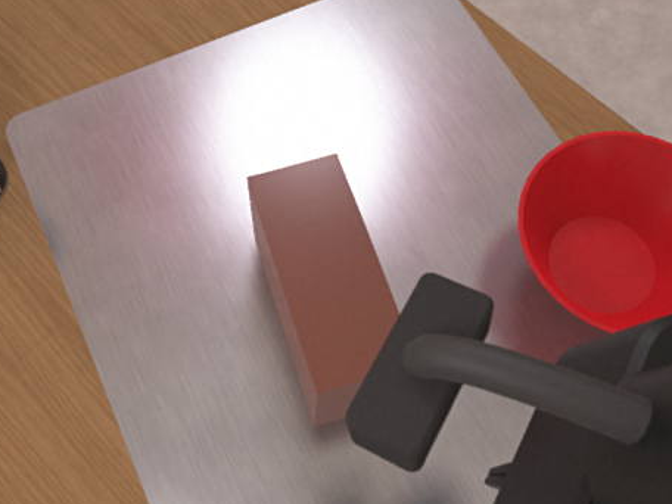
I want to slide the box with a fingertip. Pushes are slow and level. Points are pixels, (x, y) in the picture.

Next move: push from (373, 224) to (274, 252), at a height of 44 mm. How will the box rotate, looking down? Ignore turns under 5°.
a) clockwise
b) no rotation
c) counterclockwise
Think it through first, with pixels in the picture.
In the picture, it goes mostly left.
The center of mass is at (325, 293).
The push's line passes above the center of mass.
Pushing left, above the center of mass, turns it counterclockwise.
Answer: c
